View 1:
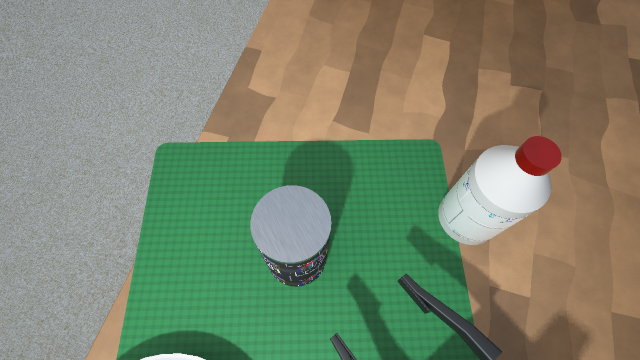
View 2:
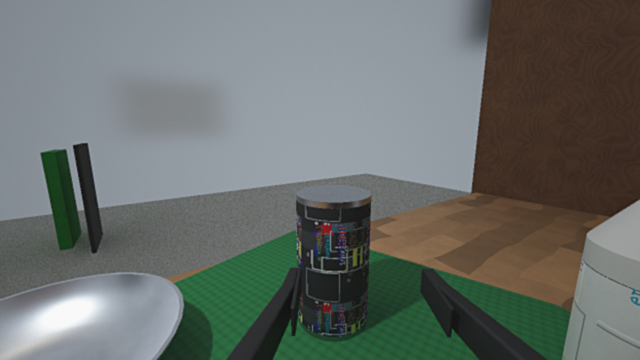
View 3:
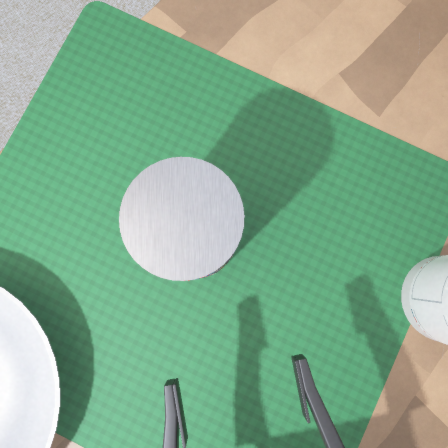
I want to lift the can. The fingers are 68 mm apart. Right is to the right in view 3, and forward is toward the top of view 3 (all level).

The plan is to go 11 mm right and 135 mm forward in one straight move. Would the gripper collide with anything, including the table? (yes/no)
yes
